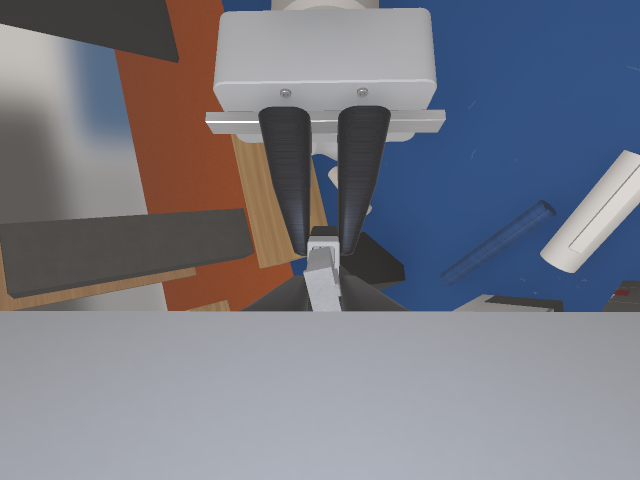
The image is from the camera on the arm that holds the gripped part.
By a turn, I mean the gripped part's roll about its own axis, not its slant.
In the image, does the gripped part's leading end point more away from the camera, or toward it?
away
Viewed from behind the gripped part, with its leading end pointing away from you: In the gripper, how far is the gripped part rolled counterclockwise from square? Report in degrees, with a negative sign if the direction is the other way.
12
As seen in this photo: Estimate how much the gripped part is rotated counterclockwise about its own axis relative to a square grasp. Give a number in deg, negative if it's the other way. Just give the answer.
12
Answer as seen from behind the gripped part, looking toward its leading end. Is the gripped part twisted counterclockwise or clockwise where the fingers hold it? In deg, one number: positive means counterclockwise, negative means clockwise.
12
